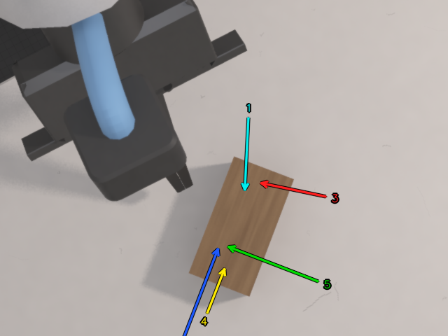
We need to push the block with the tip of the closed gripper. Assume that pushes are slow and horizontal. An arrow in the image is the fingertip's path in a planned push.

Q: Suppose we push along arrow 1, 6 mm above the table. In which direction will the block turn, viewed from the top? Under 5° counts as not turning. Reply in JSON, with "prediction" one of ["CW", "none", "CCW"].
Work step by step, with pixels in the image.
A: The push goes from [248, 118] to [244, 189].
In the image, it goes mostly down.
The center of mass is at [241, 227].
The push's line passes through the center of mass.
Pushing down, through the center of mass, slides it with almost no turn.
Answer: {"prediction": "none"}
